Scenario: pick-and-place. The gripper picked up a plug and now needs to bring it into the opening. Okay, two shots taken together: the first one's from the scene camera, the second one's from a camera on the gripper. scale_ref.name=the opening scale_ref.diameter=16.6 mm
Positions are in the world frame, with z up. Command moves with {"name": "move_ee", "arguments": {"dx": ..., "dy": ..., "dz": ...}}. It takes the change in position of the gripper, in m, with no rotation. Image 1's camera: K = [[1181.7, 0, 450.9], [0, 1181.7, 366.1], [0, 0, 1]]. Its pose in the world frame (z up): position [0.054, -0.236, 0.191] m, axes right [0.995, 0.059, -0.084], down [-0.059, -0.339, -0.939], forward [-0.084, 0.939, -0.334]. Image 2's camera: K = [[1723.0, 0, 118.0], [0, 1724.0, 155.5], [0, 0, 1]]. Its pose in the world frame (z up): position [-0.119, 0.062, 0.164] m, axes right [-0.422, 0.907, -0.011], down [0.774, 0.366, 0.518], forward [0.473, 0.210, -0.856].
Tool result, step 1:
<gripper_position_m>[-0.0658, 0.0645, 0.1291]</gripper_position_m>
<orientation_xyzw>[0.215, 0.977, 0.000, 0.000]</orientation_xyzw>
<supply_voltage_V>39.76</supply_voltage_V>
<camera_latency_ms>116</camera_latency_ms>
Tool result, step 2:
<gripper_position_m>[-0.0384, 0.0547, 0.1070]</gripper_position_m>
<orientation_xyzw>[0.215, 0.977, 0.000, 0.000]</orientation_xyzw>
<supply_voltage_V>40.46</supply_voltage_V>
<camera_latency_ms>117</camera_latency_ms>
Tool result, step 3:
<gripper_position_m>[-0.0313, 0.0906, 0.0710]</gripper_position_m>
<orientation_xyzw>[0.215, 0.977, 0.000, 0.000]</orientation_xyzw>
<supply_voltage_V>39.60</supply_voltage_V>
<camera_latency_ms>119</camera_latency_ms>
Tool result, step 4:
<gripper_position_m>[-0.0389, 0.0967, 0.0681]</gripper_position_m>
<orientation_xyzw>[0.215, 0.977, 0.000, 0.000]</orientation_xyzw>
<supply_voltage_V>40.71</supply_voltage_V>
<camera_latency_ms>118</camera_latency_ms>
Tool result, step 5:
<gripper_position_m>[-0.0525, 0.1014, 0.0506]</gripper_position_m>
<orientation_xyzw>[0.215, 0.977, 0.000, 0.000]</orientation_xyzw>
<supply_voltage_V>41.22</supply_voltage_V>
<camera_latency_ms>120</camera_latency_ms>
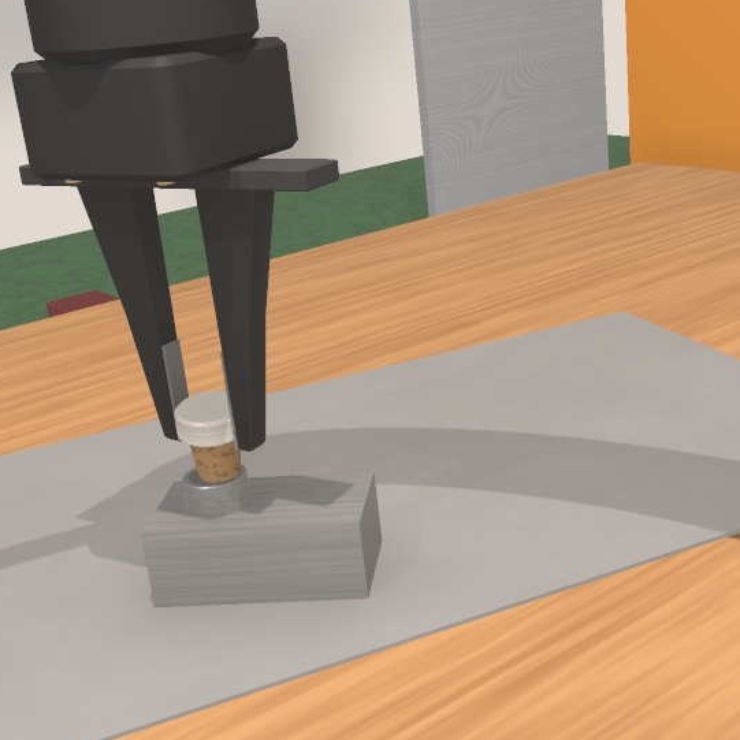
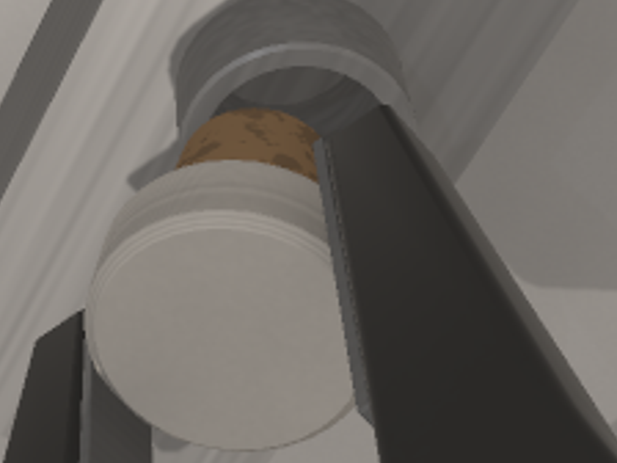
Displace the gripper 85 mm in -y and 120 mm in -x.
{"name": "move_ee", "arguments": {"dx": -0.1200, "dy": -0.0850, "dz": 0.0000}}

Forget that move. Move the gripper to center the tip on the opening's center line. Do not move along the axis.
{"name": "move_ee", "arguments": {"dx": -0.0028, "dy": 0.0026, "dz": 0.0000}}

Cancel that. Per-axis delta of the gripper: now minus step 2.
[-0.0141, 0.0467, -0.0564]
